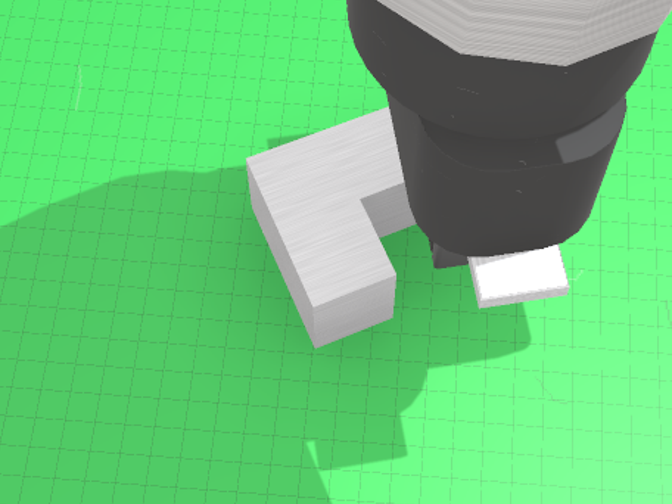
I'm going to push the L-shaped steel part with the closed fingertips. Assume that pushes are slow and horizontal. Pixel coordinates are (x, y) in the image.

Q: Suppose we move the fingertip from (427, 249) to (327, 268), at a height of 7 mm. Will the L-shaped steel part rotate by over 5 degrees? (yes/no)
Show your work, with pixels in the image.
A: In the image, it goes mostly left.
The center of mass is at (367, 200). Projected to the push's height, it's at (367, 214).
The push's line passes below the center of mass.
Pushing left, below the center of mass, turns it clockwise.
Answer: yes
